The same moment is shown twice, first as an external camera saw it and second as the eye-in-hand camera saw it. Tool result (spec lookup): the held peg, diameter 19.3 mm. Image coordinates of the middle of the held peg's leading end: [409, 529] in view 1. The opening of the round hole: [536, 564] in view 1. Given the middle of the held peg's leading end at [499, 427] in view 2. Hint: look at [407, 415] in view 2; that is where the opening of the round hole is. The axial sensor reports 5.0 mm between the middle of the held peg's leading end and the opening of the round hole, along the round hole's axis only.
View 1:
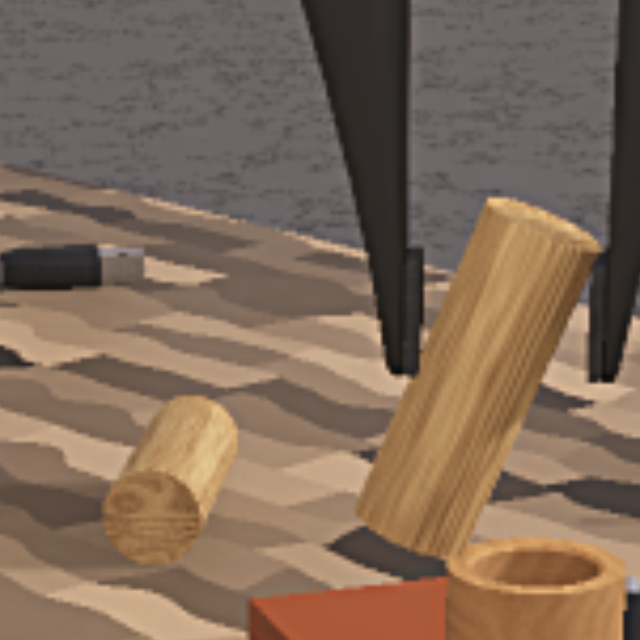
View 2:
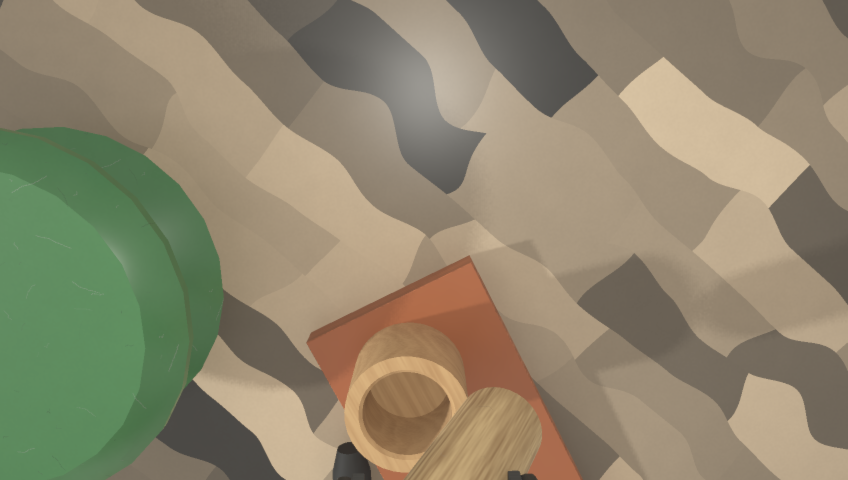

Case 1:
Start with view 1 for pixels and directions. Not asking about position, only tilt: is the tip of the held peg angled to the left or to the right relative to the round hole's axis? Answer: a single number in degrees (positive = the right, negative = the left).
-22

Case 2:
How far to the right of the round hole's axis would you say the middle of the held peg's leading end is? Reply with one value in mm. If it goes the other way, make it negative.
-20.8

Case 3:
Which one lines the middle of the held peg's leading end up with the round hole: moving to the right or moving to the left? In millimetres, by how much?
right, 20.8 mm

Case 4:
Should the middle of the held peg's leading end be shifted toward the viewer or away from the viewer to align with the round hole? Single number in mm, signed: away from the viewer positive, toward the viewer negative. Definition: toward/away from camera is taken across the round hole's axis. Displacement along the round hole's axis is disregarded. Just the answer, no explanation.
-1.8

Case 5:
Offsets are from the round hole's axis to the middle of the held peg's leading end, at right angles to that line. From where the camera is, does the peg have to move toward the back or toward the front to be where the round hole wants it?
front

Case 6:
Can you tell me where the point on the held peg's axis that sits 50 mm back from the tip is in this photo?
[533, 249]

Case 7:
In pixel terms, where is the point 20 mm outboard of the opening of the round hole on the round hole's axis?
[540, 446]

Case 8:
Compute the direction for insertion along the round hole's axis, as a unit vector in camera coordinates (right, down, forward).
[0.00, 0.91, 0.41]

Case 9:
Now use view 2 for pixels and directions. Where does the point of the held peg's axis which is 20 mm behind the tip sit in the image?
[471, 472]

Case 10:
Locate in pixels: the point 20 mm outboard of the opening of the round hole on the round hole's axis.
[404, 460]

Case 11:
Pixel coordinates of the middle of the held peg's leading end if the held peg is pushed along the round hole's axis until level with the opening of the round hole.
[497, 417]

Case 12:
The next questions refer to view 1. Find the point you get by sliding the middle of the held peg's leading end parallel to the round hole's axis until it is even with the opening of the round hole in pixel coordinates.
[408, 558]
